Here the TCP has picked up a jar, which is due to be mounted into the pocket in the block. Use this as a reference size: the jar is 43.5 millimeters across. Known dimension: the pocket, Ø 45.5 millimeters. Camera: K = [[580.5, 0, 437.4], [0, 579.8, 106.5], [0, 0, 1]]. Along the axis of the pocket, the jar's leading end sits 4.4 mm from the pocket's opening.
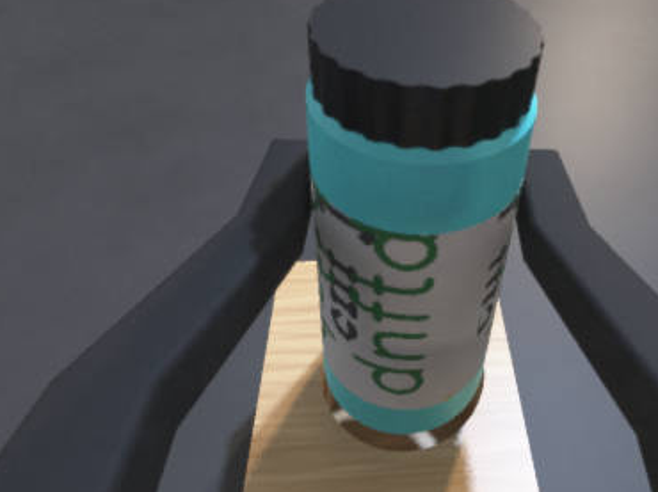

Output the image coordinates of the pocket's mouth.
(403,365)
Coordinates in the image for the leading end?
(404,356)
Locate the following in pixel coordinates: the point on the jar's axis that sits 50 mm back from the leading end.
(412,230)
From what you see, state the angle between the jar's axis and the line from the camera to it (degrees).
32°
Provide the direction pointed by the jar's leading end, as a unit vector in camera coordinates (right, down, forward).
[-0.07, 0.82, 0.57]
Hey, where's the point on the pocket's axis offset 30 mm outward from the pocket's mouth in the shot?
(407,298)
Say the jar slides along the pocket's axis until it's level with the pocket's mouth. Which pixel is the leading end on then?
(403,365)
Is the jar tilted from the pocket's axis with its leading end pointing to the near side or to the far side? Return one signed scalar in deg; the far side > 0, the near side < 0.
0
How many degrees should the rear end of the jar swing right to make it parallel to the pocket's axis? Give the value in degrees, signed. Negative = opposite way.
0
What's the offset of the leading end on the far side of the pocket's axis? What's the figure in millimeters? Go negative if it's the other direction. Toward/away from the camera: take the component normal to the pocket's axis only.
+0.1
